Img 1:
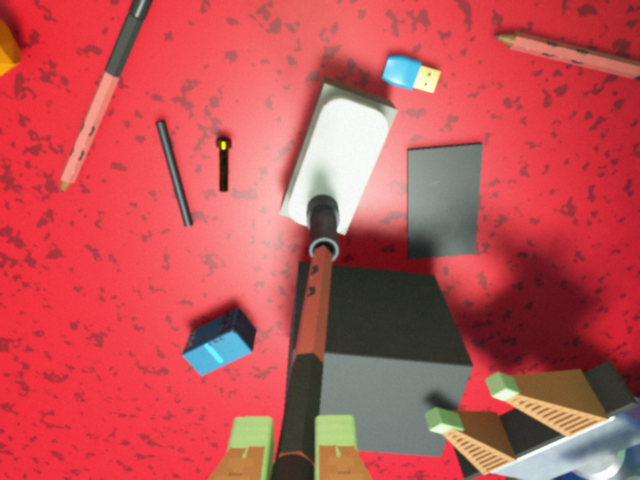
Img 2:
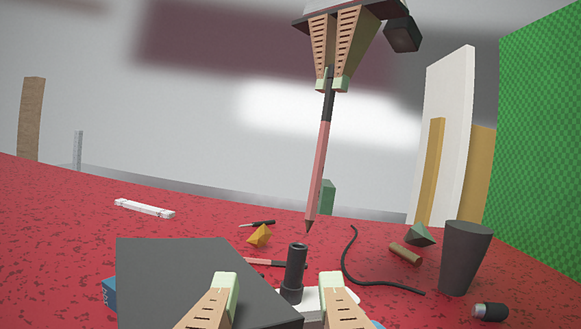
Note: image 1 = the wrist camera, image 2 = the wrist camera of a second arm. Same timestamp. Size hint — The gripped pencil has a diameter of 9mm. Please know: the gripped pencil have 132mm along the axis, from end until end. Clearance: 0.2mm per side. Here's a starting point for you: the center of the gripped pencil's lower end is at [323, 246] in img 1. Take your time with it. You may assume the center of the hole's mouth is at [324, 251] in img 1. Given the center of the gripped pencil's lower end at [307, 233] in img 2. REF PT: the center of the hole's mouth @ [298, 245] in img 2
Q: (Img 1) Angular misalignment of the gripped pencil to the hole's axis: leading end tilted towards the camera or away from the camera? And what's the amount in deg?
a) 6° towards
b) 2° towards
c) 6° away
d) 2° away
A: c
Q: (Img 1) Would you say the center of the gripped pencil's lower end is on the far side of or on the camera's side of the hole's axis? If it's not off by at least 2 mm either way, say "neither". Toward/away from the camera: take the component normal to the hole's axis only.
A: camera's side
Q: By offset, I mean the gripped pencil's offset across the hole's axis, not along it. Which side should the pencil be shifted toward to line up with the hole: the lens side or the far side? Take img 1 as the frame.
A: the far side
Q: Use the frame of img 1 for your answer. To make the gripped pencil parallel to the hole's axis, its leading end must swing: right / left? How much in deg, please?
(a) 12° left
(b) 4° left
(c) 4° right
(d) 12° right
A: b
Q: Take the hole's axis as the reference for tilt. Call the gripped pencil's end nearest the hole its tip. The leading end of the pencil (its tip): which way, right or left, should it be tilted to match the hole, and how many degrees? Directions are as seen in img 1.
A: Left, 4°
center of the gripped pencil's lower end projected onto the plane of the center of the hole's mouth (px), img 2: [305, 243]
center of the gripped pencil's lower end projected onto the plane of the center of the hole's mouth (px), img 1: [323, 237]
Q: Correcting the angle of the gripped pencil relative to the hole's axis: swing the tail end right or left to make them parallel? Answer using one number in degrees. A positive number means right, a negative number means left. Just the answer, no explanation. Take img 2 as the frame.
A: -1
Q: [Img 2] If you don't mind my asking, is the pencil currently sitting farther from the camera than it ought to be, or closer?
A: farther
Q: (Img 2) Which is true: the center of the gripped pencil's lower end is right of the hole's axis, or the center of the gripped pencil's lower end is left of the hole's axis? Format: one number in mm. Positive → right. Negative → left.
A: 4.9
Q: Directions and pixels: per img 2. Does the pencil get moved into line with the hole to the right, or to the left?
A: left
